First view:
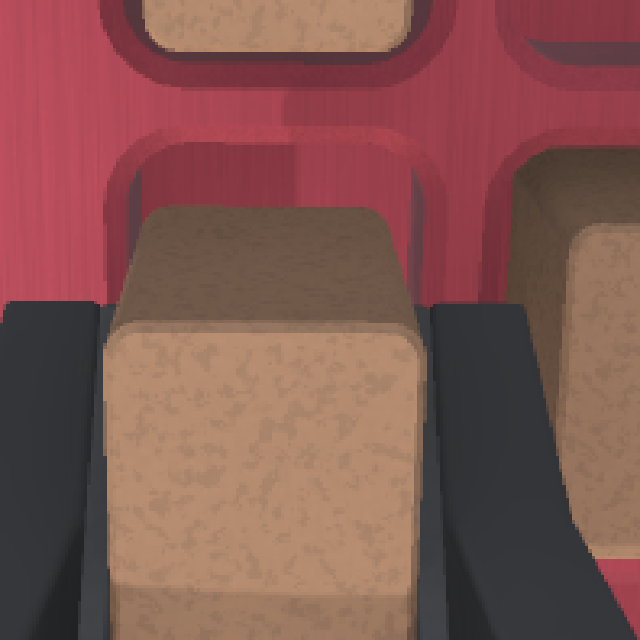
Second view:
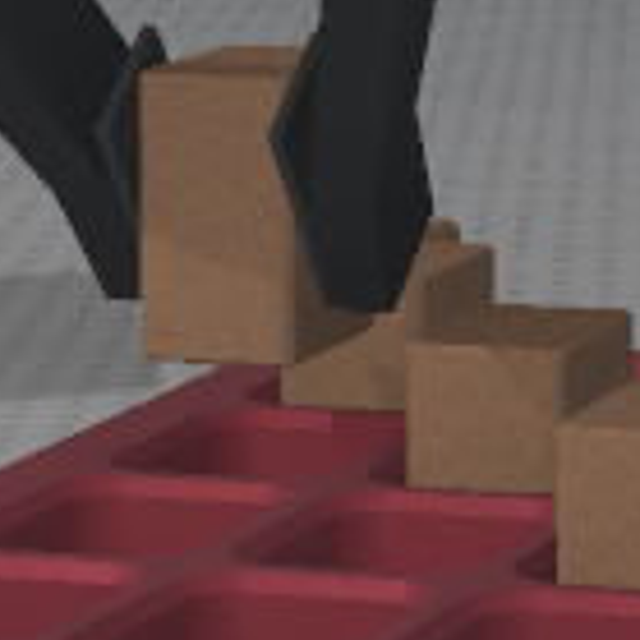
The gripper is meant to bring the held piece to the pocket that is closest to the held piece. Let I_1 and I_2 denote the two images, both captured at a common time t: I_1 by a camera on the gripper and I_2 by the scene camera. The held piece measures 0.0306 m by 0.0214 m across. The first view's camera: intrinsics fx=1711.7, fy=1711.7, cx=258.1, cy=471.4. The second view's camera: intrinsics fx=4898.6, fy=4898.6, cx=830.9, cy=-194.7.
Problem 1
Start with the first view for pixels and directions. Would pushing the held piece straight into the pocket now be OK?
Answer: Yes. It's lined up and straight, so push it straight in.
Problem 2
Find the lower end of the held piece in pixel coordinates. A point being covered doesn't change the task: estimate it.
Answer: x=264, y=375
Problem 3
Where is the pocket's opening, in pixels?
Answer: x=274, y=342
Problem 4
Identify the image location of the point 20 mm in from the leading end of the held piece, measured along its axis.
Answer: x=264, y=454
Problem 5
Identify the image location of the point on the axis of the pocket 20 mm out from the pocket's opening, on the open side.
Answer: x=274, y=409
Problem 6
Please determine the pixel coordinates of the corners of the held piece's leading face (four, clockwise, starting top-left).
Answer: x=147, y=211, x=383, y=212, x=374, y=529, x=153, y=528
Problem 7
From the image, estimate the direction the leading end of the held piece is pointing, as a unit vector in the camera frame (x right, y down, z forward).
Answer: [0.01, -0.36, 0.93]
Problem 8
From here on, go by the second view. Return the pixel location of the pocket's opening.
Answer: x=266, y=442
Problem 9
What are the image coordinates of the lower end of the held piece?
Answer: x=260, y=343
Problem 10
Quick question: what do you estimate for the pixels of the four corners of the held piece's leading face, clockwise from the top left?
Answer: x=141, y=360, x=232, y=320, x=374, y=327, x=289, y=368
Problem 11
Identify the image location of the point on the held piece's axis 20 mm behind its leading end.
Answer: x=258, y=190
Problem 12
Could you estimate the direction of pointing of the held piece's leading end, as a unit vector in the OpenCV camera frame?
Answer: [0.00, 1.00, 0.08]
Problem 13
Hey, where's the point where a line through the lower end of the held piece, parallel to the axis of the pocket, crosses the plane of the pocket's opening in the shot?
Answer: x=261, y=440
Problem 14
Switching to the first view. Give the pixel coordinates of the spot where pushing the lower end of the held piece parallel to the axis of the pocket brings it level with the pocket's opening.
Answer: x=265, y=335
